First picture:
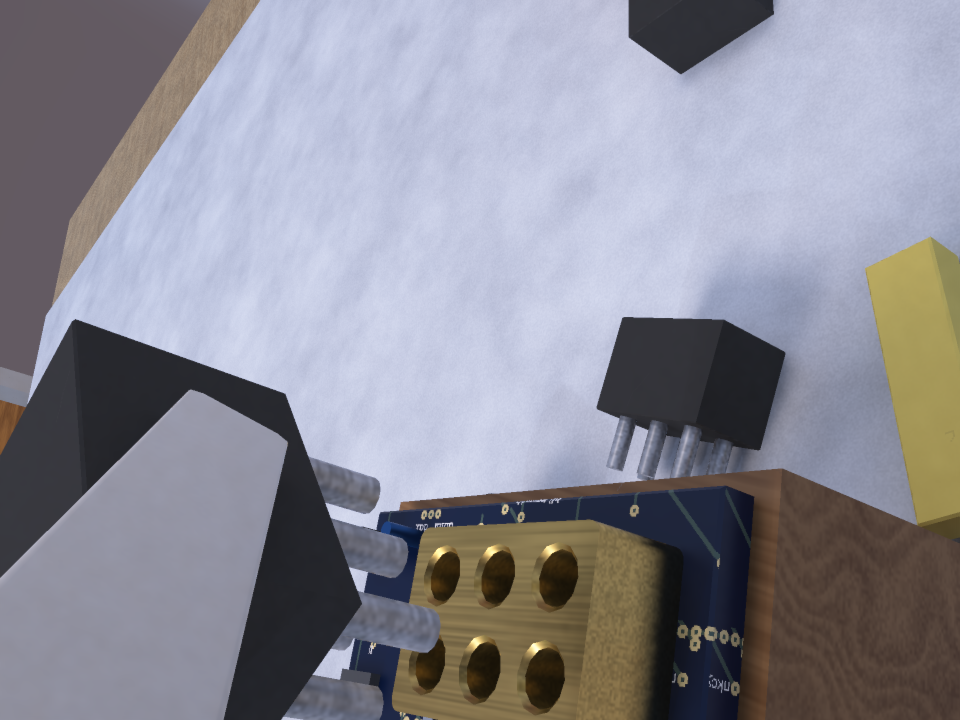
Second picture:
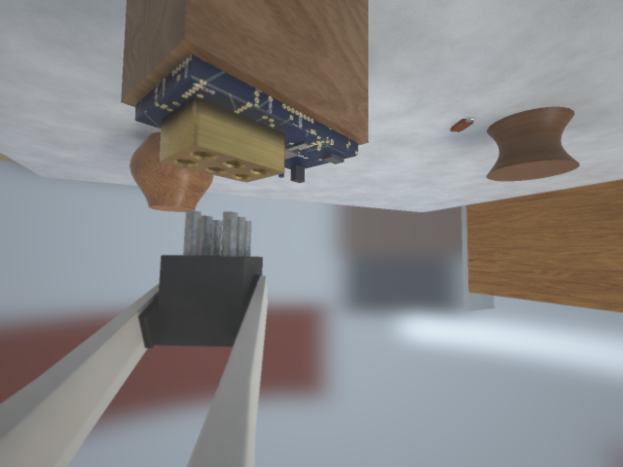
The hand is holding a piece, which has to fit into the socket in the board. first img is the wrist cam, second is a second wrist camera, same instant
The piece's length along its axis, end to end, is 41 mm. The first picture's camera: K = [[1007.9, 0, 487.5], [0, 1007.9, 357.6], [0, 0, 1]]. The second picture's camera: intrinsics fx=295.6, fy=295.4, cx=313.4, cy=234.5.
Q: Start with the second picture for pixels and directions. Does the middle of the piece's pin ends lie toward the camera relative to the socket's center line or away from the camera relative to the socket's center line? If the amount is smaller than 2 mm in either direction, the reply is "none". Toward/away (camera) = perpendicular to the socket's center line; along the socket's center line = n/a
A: none

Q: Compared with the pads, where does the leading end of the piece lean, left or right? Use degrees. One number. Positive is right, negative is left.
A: +1.0

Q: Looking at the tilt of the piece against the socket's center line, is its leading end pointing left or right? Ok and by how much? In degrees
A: 1.0° right

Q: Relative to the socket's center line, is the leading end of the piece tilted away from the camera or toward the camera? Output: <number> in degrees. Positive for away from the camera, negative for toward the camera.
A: 0.0

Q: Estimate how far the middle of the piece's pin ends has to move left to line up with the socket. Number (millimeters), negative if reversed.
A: 0

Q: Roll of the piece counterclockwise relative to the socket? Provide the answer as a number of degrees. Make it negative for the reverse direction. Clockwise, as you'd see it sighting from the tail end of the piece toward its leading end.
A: -42.0

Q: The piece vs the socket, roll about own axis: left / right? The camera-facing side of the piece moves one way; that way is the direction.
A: Right
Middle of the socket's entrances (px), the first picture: [486, 622]
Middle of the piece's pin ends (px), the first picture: [370, 595]
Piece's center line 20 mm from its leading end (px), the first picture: [219, 558]
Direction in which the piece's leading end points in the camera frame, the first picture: [0.76, 0.33, 0.56]
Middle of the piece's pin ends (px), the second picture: [222, 216]
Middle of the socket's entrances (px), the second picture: [225, 167]
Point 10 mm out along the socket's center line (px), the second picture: [224, 194]
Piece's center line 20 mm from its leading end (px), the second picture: [220, 271]
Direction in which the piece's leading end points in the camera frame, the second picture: [0.03, -1.00, 0.07]
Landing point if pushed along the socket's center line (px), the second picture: [224, 167]
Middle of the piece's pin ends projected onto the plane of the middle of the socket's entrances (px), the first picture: [489, 622]

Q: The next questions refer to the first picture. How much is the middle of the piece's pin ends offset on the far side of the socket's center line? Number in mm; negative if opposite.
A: -1

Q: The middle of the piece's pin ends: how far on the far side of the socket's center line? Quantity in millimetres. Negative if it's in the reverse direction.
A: -1
